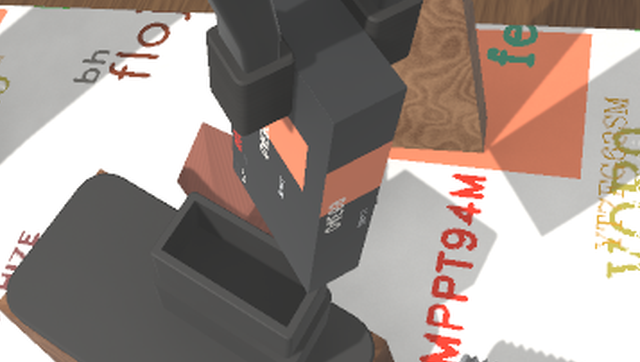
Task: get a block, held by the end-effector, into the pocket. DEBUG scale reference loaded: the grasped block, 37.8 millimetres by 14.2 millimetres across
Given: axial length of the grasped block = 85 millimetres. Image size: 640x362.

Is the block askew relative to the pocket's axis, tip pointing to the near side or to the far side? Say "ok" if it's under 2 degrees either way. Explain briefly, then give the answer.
If it were straight, the block would be seen about 22° from end-on
It's seen about 23° from end-on
Its rear end leans 23 - 22 = 1° to the far side, so its tip points to the near side
Answer: ok

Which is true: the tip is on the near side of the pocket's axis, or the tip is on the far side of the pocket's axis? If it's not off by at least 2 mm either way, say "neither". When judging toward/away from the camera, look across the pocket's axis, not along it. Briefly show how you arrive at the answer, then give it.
Tip at (293, 216), pocket at (238, 261)
Gap along the axis ≈ 26.2 mm
Pushed straight in, it lands at (291, 251)
Its miss has a component of 10.2 px to the far side
Scale that way ≈ 3.49 px/mm
Offset = 10.2 / 3.49 = 2.9 mm
Answer: far side

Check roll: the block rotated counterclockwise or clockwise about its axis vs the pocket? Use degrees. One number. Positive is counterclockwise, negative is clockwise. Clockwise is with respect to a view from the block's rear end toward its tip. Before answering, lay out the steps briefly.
Across its tip, its midline runs from (269, 229) to (317, 203)
Matched to the pocket, that would run from (279, 239) to (307, 194)
So it's rolled about 29° clockwise
Answer: -29
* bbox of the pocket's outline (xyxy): [161, 200, 318, 327]
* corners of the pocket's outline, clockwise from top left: (194, 200), (318, 273), (286, 327), (161, 249)
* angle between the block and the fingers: 0 degrees
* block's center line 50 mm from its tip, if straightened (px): (299, 125)
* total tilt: 1 degree
